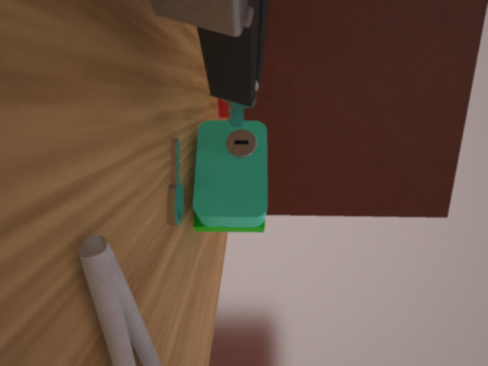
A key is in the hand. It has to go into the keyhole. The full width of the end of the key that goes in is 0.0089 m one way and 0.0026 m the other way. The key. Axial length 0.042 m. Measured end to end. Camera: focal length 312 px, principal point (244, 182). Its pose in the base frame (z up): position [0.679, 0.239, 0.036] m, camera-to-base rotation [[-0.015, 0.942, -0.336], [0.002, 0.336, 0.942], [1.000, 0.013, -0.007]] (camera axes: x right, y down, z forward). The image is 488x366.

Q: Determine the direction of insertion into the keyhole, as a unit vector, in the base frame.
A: [0.00, 1.00, 0.00]
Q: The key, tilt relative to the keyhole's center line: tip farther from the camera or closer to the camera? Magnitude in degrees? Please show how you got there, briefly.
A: Tip at (235, 125)
20 mm back along its center line: (235, 104)
If it were straight, that would be at (234, 104)
The difference has a component of 0.1 px closer to the camera
At about 1.76 px/mm, that's 0.1 / 1.76 = 0.1 mm
Its back end leans asin(0.1 / 20) = 0° that way
Answer: 0°
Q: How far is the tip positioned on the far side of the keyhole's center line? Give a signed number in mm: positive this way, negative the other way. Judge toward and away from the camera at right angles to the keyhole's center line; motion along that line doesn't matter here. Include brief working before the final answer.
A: Tip at (235, 125), keyhole at (241, 142)
Gap along the axis ≈ 31.2 mm
Pushed straight in, it lands at (236, 150)
Its miss has a component of 7.5 px closer to the camera
Scale that way ≈ 1.4 px/mm
Offset = 7.5 / 1.4 = 5.4 mm
Answer: -5.4
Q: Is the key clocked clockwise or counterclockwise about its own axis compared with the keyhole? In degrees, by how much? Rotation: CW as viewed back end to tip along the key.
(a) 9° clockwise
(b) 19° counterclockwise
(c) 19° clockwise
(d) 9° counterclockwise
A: c
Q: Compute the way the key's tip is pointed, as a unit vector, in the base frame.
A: [0.00, 1.00, -0.04]
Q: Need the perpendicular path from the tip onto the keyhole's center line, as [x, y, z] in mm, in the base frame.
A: [-5.5, 0.0, 3.0]
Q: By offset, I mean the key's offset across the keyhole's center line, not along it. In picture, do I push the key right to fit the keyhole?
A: Yes
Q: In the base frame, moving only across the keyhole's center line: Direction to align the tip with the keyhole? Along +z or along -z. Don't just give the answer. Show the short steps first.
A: Move right ≈ 3.3 mm, along [-0.05, 0.00, 1.00]
Move farther from the camera ≈ 5.3 mm, along [-1.00, 0.00, -0.05]
z: 3.3 × 1.0 + 5.3 × -0.05 = 3.0 mm
Answer: +z
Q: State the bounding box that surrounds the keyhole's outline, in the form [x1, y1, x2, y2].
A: [234, 140, 248, 144]
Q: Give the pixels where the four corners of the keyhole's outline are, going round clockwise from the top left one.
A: (234, 140), (248, 140), (248, 144), (234, 144)
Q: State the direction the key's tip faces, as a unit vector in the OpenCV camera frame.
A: [-0.04, 0.33, 0.94]
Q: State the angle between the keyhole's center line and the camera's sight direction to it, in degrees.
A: 27°
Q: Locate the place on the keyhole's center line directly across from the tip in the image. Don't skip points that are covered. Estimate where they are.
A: (240, 116)
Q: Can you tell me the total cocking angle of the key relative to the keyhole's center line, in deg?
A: 2°
